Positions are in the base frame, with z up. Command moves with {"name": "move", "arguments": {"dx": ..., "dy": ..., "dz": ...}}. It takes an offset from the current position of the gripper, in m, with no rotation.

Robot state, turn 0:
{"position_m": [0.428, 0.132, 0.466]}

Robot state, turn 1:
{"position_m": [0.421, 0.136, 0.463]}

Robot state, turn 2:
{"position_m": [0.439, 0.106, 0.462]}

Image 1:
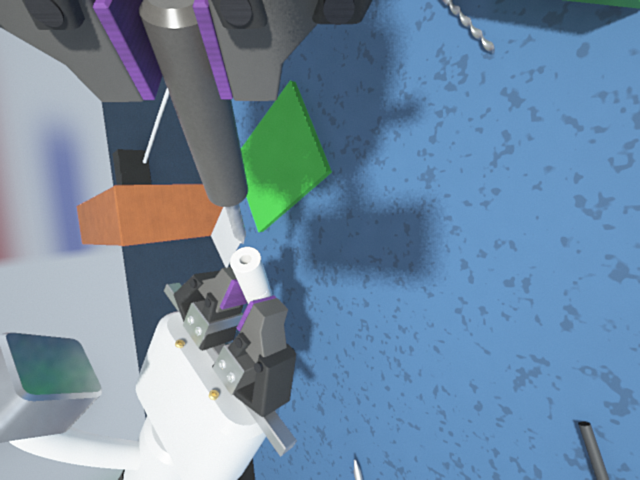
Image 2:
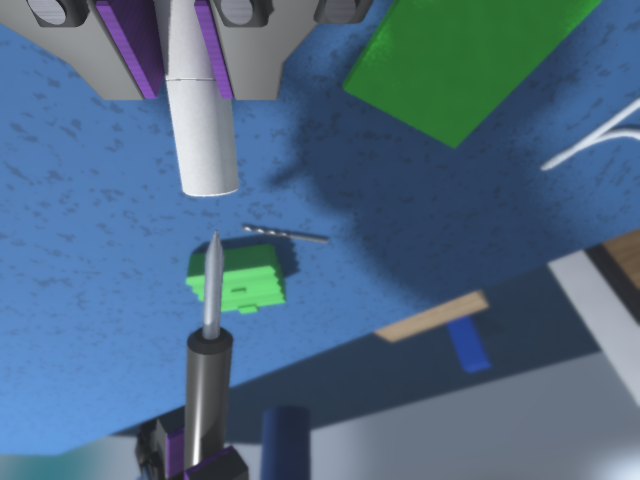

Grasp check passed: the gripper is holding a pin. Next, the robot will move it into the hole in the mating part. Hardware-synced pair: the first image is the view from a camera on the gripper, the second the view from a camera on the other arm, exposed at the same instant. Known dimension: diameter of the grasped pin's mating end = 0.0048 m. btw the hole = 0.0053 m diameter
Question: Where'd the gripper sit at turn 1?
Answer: [0.421, 0.136, 0.463]
